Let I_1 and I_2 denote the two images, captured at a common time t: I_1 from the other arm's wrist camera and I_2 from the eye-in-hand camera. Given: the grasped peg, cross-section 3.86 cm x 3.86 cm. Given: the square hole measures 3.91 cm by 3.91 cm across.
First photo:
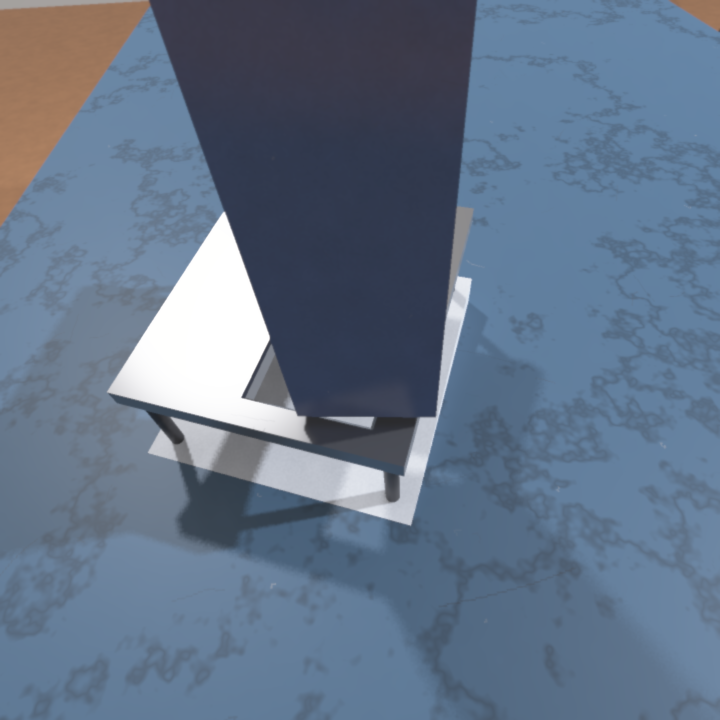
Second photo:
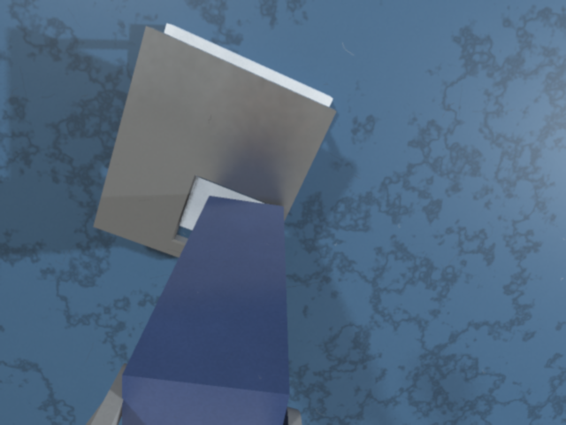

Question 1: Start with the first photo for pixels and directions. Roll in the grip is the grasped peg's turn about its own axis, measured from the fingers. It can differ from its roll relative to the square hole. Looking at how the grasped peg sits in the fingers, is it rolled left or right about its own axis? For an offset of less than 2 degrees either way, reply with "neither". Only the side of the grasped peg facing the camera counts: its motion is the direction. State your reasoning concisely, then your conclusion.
Across its leading end, its midline runs from (304, 359) to (433, 359)
Square in the fingers, that would run from (307, 349) to (432, 370)
So it's rolled about 11° right
Final answer: Right

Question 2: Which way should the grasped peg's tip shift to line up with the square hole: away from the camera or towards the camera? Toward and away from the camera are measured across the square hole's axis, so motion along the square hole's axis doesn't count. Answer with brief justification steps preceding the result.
The first photo: leading end at (368, 359), square hole at (327, 356)
The second photo: leading end at (242, 234), square hole at (219, 222)
Let g be the gap along the axis, d the offset away from the first photo's camera, and s the offset to the right in the first photo
s ≈ 12.2 mm
In the first photo it looks -3.4 mm out along the axis: 0.58 g + 0.81 d - 0.05 s = -3.4
In the second photo it looks 1.8 mm out along the axis: 0.44 g - 0.83 d - 0.35 s = 1.8
Solving: g = 3.1 mm, d = -5.7 mm
Final answer: Away

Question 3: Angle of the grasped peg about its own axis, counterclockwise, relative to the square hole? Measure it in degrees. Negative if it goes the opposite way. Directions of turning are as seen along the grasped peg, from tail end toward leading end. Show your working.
Across its leading end, its midline runs from (304, 359) to (433, 359)
Matched to the square hole, that would run from (308, 347) to (432, 372)
So it's rolled about 14° counterclockwise
Final answer: 14

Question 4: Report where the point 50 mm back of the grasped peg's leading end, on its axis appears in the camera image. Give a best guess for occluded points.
(355, 231)

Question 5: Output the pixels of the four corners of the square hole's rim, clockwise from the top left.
(291, 298), (404, 320), (370, 426), (244, 396)

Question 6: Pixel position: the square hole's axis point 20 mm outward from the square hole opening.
(318, 315)

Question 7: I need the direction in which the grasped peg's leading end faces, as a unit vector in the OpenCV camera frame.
[0.07, 0.56, 0.82]

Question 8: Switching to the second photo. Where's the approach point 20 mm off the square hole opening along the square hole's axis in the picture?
(213, 240)

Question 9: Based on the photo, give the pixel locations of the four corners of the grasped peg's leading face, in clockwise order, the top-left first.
(209, 195), (283, 206), (272, 269), (203, 260)

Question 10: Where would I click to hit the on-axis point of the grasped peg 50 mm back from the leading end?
(231, 288)

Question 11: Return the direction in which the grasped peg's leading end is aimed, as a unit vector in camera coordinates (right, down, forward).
[0.00, -0.38, 0.92]

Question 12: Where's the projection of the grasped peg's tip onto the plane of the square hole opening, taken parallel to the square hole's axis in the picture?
(242, 231)

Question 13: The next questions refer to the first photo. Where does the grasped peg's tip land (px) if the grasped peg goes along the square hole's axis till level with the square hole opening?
(369, 365)
